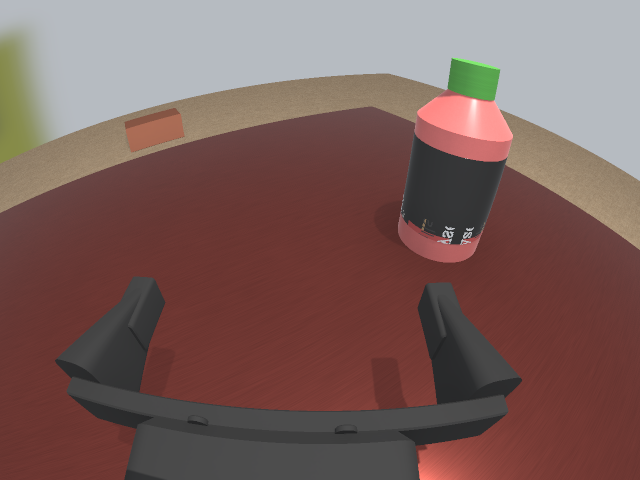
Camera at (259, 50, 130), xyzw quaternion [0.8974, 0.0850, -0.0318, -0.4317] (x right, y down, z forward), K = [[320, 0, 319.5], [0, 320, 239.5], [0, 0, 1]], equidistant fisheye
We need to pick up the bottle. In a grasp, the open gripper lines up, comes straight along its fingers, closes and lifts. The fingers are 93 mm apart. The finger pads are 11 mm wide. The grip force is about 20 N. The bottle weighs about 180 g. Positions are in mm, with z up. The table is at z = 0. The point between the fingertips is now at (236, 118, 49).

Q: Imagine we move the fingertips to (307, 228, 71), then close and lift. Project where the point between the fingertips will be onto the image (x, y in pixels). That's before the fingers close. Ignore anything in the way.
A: (456, 142)

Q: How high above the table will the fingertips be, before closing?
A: 71 mm

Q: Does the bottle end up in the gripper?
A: Yes
